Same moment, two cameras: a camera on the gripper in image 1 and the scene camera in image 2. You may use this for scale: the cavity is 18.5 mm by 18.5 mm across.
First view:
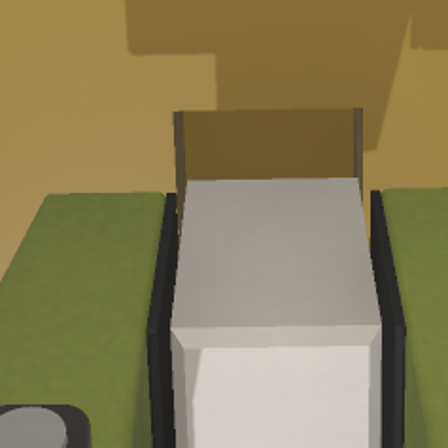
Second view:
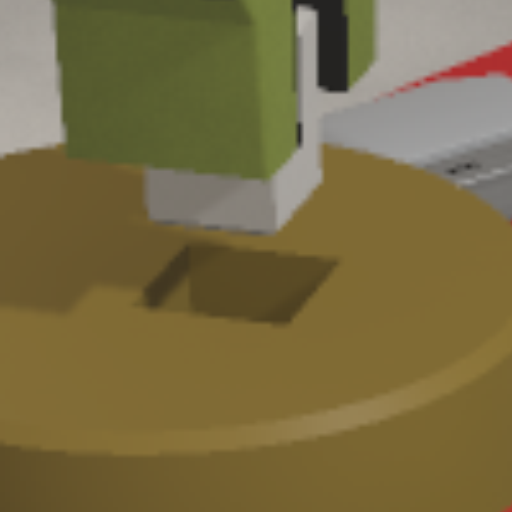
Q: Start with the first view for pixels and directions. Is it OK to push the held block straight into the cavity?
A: Yes. It's lined up and straight, so push it straight in.
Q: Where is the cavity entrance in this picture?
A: [269, 194]
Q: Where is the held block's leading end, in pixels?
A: [273, 247]
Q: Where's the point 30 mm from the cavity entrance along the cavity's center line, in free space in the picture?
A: [272, 412]
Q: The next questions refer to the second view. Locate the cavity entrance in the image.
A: [236, 283]
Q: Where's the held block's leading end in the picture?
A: [235, 207]
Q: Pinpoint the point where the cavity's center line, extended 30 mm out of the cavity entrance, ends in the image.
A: [228, 34]
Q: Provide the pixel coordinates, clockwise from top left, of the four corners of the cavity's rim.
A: [188, 241], [341, 260], [286, 325], [130, 306]
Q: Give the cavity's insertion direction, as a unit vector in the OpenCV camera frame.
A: [0.03, 0.96, 0.28]
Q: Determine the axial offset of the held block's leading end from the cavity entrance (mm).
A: 9
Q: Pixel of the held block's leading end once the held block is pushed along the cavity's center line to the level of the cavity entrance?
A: [237, 282]
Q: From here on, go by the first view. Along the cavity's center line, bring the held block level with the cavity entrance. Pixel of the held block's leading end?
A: [272, 194]
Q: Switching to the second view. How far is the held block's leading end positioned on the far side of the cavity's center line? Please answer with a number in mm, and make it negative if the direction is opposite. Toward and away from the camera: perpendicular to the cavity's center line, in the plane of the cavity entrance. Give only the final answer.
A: 0
